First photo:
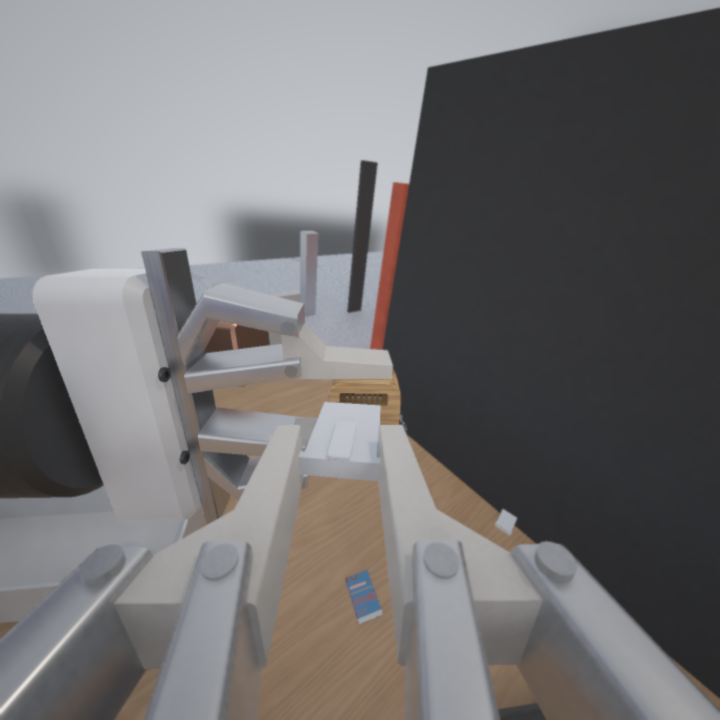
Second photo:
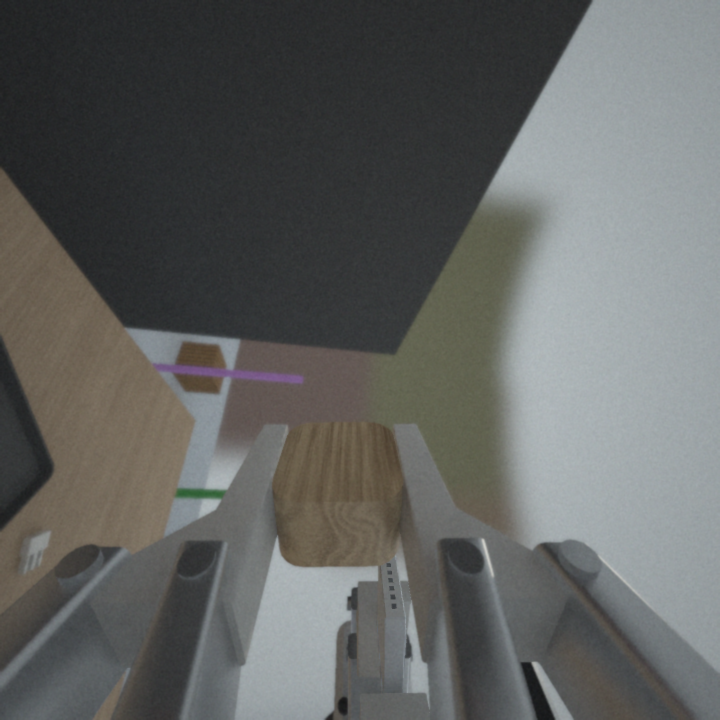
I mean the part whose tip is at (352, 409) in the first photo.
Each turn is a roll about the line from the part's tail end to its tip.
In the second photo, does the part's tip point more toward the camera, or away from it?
toward
